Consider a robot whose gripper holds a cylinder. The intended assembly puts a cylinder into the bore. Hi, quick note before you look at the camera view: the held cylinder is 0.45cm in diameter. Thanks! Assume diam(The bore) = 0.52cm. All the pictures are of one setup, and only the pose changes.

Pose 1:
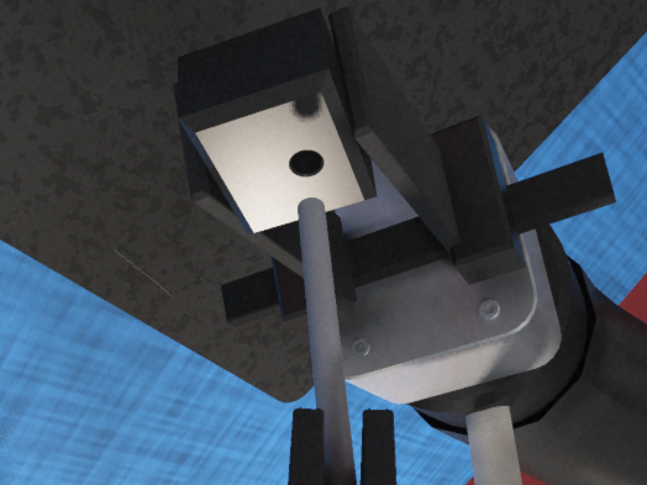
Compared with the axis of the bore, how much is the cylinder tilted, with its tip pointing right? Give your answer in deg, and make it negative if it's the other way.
0
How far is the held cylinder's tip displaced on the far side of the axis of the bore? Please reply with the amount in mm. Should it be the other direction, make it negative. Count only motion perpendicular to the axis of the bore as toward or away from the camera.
0.0
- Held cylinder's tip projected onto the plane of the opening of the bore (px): (306, 163)

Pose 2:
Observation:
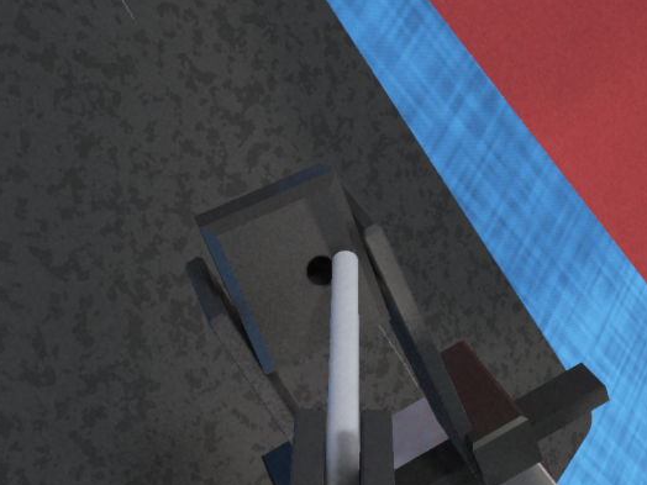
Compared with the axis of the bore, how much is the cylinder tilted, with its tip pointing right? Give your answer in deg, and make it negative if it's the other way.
12
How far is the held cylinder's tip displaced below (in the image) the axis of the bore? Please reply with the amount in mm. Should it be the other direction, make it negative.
-1.8
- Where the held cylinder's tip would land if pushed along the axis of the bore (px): (342, 259)

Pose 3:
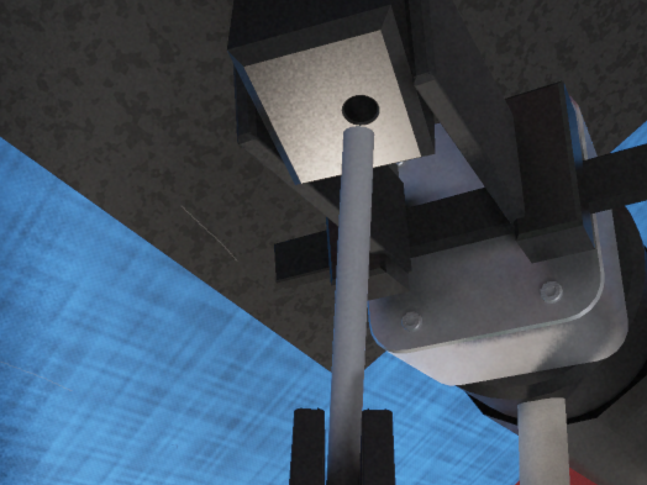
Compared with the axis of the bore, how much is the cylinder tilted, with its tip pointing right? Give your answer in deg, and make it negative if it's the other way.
1
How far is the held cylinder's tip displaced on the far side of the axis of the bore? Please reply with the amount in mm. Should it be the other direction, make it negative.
-6.6
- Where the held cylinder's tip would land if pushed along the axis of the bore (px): (360, 74)

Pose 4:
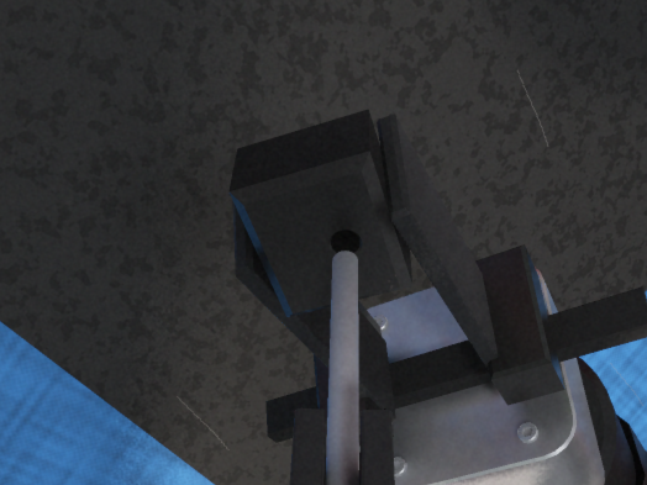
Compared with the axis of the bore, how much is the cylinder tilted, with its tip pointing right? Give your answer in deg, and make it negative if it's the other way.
0
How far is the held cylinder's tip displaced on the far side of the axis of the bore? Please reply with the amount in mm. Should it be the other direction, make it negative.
0.0
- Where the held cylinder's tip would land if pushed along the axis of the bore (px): (345, 244)

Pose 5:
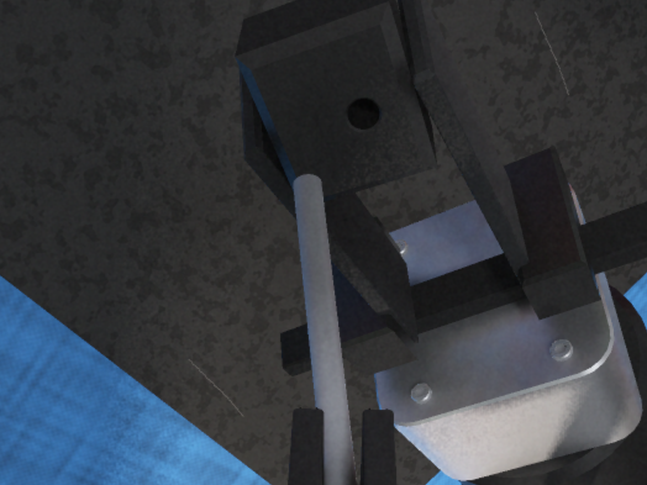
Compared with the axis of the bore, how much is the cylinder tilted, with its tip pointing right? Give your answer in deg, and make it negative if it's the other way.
-7
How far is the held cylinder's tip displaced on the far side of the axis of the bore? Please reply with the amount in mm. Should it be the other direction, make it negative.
5.6
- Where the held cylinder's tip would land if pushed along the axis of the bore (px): (310, 145)

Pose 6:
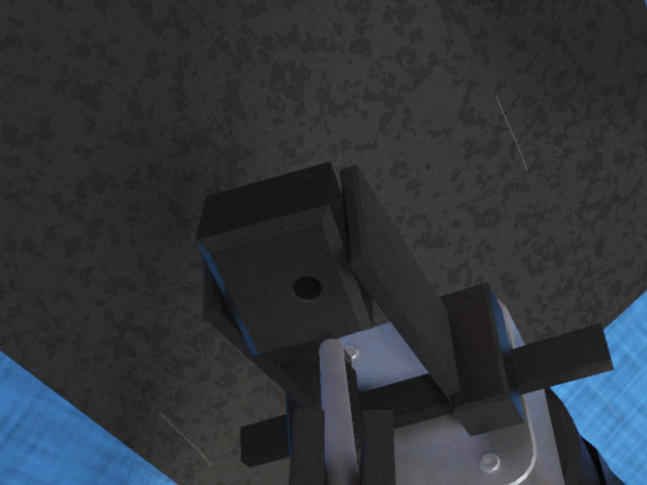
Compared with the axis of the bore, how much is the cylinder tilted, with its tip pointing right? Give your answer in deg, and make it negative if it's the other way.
-2
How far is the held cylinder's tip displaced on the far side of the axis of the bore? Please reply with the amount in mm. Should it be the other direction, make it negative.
6.9
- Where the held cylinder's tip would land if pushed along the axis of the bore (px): (332, 320)

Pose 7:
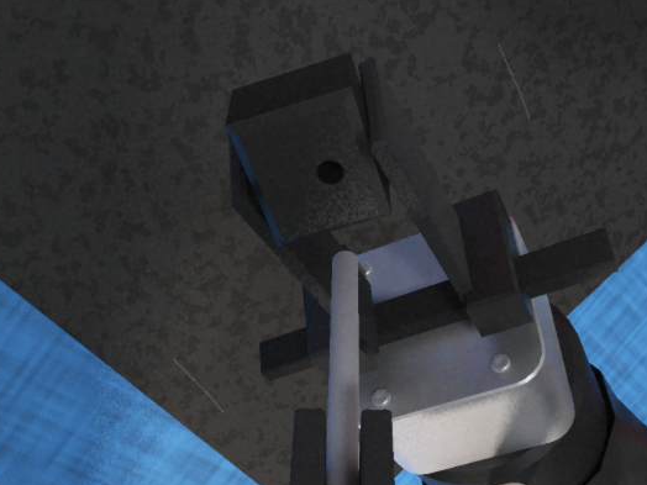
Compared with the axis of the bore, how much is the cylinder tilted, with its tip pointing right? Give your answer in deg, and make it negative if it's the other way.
1
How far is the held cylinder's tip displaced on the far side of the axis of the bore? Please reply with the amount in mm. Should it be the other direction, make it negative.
-0.3
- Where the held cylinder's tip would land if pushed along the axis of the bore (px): (345, 172)

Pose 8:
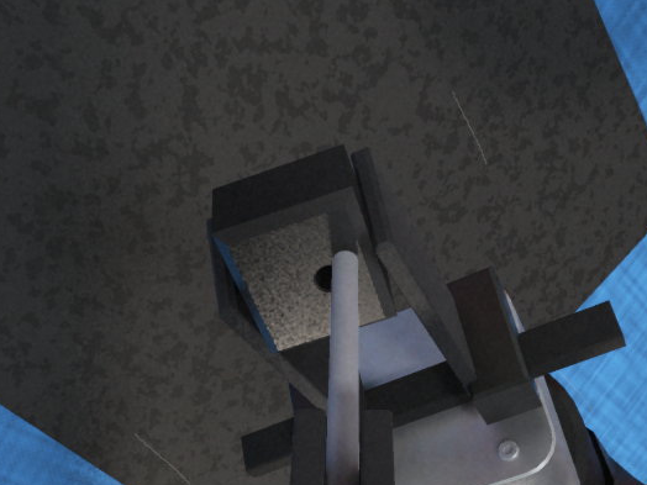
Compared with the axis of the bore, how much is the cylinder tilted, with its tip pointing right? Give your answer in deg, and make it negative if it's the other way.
6
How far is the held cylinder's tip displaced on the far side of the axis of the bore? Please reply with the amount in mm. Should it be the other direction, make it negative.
-3.8
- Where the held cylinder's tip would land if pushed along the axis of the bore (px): (344, 258)
